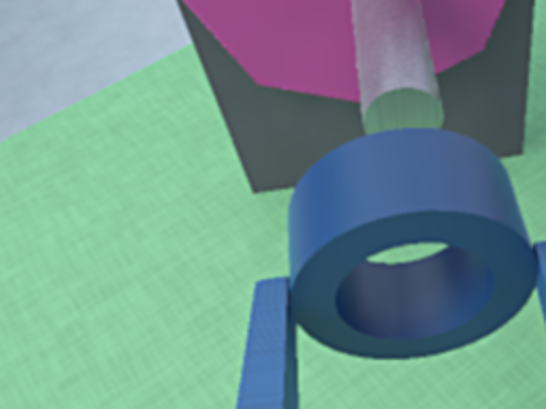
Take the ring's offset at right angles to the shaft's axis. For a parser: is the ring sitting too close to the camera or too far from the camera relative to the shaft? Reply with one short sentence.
It is too close to the camera.
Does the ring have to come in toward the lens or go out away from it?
out
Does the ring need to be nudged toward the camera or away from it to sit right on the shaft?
Away from it
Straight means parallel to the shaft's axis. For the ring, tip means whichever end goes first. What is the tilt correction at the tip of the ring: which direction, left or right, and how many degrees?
Right, 2°
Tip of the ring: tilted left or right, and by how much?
Left by 2°
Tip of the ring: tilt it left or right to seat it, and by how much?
Right by 2°
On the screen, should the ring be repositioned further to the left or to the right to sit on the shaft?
It should be repositioned further to the right.
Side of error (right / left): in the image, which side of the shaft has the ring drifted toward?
Left
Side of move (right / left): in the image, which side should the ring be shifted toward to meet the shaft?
Right
